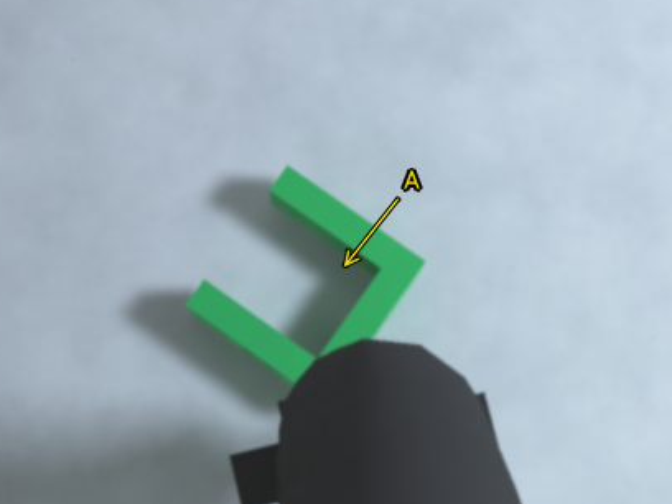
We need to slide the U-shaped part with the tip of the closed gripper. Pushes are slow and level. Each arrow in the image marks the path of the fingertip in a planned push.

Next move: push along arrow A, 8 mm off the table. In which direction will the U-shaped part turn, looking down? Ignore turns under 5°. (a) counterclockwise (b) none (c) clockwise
b

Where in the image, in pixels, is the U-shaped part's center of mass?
(319, 297)

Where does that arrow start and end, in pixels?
From (397, 199) to (345, 265)
